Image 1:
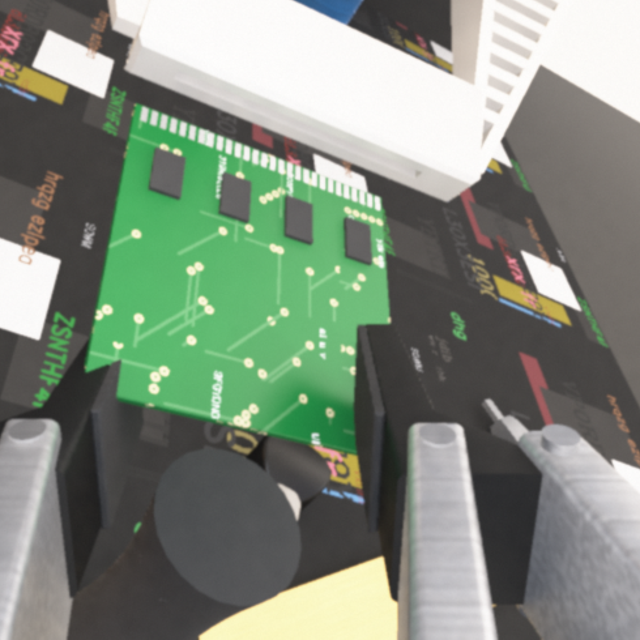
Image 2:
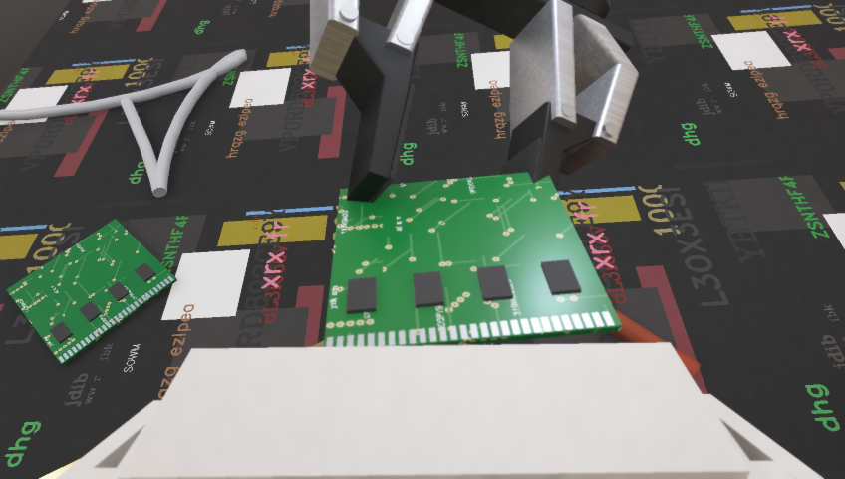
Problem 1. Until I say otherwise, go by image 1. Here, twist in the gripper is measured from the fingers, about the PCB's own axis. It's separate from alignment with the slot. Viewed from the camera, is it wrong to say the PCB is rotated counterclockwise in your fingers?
Yes
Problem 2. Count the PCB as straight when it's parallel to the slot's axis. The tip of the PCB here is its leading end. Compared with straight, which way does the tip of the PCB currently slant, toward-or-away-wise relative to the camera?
Away from the camera
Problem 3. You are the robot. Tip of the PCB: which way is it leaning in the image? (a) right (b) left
b
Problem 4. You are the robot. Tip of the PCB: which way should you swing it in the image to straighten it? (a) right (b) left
a
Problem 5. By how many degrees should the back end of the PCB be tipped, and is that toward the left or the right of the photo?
6°, toward the left.
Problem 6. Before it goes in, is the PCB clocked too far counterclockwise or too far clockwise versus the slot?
clockwise
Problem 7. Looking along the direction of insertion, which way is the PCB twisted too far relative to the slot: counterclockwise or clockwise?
clockwise
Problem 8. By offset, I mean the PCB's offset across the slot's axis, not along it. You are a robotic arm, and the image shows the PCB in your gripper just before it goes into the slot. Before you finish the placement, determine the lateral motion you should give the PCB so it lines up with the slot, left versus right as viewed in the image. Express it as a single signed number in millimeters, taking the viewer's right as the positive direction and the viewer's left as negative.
+7.1 mm
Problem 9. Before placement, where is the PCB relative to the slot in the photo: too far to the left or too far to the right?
It's too far to the left.
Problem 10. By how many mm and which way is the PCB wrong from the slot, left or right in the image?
7.1 mm left
